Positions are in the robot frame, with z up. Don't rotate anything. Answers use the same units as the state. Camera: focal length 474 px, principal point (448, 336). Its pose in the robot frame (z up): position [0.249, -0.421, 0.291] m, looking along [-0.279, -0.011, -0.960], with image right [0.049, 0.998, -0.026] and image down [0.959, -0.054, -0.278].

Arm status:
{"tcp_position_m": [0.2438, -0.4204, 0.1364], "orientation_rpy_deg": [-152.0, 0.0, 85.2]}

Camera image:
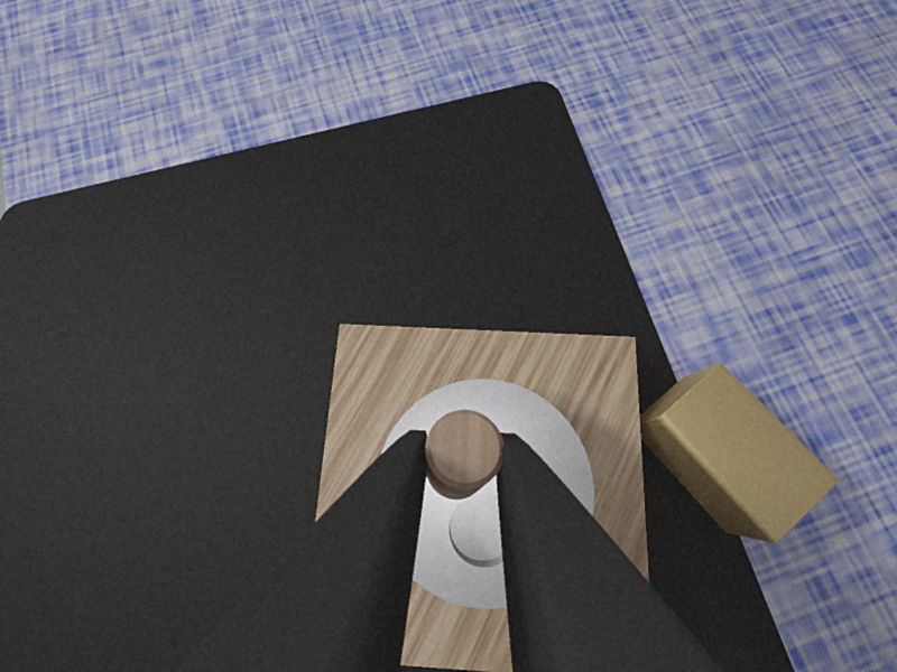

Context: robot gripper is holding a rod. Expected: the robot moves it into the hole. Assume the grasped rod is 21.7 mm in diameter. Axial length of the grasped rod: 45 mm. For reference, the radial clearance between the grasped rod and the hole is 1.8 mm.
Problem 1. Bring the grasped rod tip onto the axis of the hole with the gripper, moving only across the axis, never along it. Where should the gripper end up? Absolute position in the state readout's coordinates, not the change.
[0.2657, -0.4116, 0.1364]

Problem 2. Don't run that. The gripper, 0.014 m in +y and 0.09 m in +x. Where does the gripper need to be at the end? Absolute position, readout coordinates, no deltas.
[0.3338, -0.4064, 0.1364]
